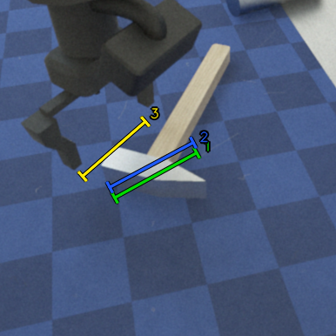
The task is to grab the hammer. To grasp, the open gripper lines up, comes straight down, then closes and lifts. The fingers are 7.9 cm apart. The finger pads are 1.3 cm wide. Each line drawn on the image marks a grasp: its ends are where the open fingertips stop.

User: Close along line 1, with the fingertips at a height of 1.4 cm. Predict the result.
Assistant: It's held firmly, and lifts cleanly.
